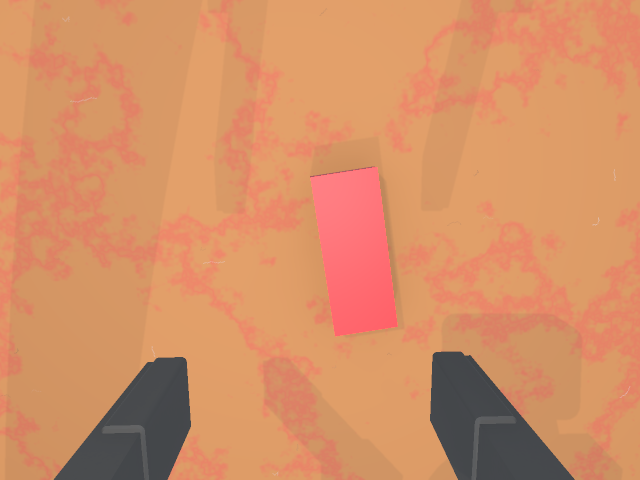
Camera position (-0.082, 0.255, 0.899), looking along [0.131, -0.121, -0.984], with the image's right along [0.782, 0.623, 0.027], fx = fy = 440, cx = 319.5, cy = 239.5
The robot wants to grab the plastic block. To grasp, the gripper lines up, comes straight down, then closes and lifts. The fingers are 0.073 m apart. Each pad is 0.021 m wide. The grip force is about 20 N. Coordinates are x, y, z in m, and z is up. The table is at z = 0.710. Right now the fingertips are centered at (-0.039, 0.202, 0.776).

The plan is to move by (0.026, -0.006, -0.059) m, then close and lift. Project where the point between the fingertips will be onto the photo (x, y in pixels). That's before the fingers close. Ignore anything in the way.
(347, 366)

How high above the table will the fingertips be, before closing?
0.007 m

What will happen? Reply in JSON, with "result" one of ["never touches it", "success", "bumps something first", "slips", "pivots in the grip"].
{"result": "never touches it"}

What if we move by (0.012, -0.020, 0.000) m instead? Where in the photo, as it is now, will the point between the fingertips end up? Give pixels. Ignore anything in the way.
(300, 459)

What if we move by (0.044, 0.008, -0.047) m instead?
(405, 378)

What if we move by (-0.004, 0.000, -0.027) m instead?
(302, 346)
